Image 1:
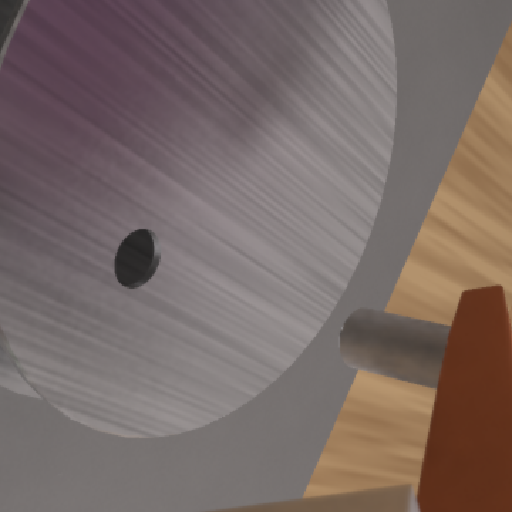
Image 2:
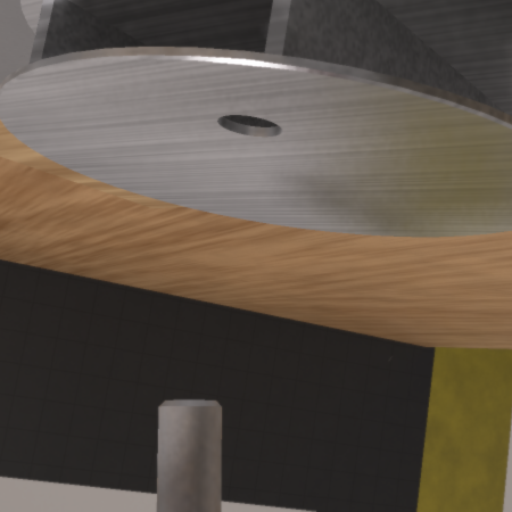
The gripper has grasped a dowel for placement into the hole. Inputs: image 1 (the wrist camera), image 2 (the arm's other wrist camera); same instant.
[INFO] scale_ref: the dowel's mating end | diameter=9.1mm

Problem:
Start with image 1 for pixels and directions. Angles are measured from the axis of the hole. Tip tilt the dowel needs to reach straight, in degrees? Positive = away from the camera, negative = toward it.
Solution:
-7°
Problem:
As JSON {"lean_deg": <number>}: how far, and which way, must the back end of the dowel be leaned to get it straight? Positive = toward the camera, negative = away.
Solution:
{"lean_deg": -7}
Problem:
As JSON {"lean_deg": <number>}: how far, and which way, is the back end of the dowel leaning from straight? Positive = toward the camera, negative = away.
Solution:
{"lean_deg": 7}
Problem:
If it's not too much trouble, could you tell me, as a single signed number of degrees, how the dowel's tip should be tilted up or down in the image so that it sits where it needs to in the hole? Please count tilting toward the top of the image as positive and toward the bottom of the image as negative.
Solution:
+5°
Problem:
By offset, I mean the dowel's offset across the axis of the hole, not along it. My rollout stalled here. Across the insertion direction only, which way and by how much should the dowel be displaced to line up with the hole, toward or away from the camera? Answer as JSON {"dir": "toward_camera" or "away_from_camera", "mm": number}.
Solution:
{"dir": "toward_camera", "mm": 3}
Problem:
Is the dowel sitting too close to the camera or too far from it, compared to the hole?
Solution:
Too far
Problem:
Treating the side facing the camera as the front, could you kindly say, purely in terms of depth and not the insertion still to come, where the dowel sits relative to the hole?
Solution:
Behind it
